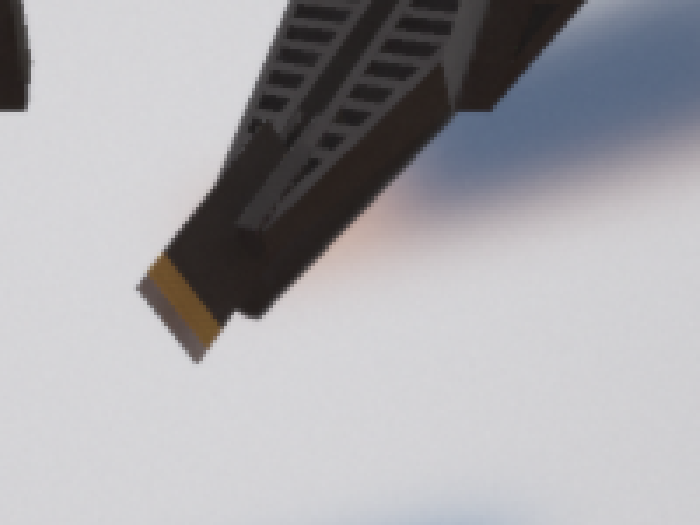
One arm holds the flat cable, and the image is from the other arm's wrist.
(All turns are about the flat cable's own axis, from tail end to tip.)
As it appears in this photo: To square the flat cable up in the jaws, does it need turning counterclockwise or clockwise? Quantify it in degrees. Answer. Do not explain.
17° clockwise
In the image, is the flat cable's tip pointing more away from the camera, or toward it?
Toward
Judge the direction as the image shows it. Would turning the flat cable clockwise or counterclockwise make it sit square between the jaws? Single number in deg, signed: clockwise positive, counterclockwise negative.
17
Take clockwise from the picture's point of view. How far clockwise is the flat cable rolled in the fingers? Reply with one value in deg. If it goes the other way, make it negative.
-17
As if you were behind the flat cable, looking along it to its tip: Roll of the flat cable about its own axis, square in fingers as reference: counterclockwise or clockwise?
Clockwise
